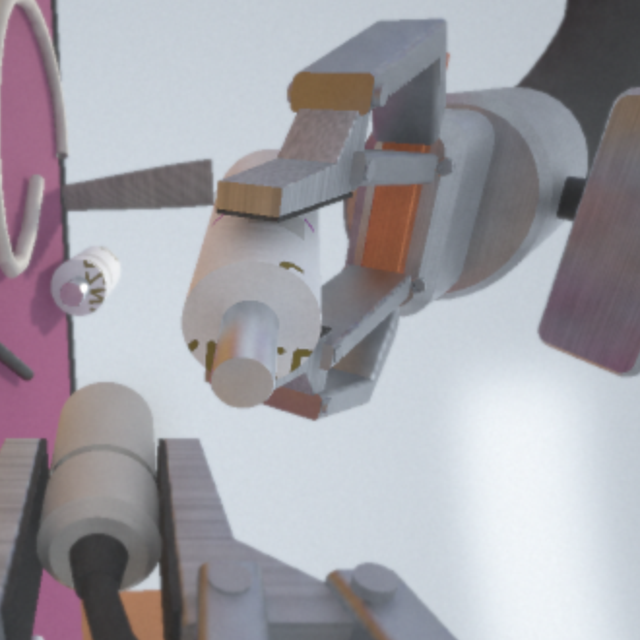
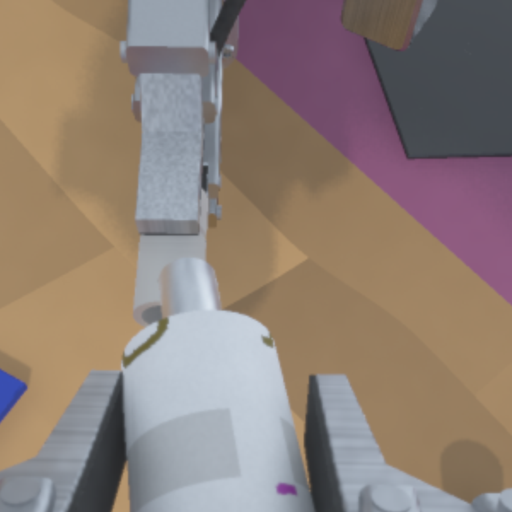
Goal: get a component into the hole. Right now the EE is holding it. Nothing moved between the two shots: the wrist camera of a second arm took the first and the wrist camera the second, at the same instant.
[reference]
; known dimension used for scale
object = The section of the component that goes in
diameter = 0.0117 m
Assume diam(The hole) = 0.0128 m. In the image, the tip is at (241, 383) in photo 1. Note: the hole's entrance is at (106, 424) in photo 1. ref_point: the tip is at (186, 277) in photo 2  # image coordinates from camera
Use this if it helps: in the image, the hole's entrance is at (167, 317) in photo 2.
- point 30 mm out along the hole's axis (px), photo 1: (110, 359)
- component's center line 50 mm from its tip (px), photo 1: (258, 263)
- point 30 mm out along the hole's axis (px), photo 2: (159, 437)
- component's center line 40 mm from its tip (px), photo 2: (213, 455)
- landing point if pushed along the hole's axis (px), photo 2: (187, 264)
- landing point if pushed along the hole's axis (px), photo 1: (244, 391)

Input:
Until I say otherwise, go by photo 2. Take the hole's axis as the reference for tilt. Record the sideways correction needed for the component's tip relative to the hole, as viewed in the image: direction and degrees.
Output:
Right, 9°

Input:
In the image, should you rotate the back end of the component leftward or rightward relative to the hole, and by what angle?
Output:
Leftward, 9°

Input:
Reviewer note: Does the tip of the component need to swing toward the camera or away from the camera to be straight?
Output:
The tip needs to swing 13° toward the camera.

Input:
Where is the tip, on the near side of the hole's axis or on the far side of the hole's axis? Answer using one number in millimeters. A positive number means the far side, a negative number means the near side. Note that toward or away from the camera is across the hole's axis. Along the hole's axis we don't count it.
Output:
-25.1

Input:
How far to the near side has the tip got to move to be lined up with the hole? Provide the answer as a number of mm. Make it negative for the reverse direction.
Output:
-25.1
